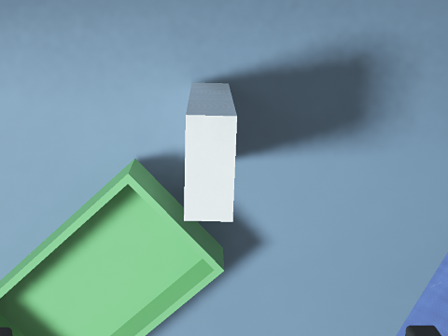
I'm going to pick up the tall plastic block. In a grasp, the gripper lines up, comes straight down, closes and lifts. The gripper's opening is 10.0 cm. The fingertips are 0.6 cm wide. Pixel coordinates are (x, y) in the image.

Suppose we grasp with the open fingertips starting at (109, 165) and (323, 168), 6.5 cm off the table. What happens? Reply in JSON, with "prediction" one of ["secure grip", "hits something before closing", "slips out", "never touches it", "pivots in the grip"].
{"prediction": "secure grip"}
